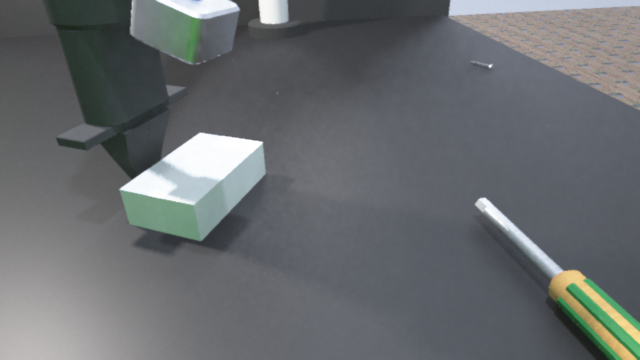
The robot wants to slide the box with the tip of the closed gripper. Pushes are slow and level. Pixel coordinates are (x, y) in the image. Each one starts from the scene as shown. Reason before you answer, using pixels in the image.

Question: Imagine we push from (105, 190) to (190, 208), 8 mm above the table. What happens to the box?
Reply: Center of mass: (200, 180)
Looking along the push, its line passes 25 mm right of the center of mass.
Pushing on the right turns it counterclockwise.
Answer: It slides, and turns counterclockwise by about 30° (seen from above).

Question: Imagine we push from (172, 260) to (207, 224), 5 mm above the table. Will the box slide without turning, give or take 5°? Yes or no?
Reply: Center of mass: (200, 180)
Looking along the push, its line passes 25 mm right of the center of mass.
Pushing on the right turns it counterclockwise.
Answer: No

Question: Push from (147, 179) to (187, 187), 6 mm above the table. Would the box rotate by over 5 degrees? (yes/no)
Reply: Center of mass: (200, 180)
Looking along the push, its line passes 1 mm right of the center of mass.
That leaves almost no lever to turn it.
Answer: no

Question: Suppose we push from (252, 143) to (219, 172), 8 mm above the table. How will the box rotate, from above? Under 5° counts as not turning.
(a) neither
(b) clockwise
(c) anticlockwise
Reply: Center of mass: (200, 180)
The line of the push goes through the center of mass.
That leaves almost no lever to turn it.
Answer: a

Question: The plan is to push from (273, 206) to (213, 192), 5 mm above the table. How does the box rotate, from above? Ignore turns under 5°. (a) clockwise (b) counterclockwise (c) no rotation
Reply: Center of mass: (200, 180)
The line of the push goes through the center of mass.
That leaves almost no lever to turn it.
Answer: c

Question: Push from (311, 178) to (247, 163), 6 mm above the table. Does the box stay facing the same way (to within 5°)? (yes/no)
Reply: Center of mass: (200, 180)
Looking along the push, its line passes 44 mm right of the center of mass.
Pushing on the right turns it counterclockwise.
Answer: no

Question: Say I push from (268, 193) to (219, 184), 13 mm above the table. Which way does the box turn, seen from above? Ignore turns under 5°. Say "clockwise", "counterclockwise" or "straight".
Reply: Center of mass: (200, 180)
The line of the push goes through the center of mass.
That leaves almost no lever to turn it.
Answer: straight

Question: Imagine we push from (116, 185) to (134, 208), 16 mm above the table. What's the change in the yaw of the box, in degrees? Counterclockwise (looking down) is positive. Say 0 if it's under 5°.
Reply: Center of mass: (200, 180)
Looking along the push, its line passes 48 mm right of the center of mass.
Pushing on the right turns it counterclockwise.
Answer: 16
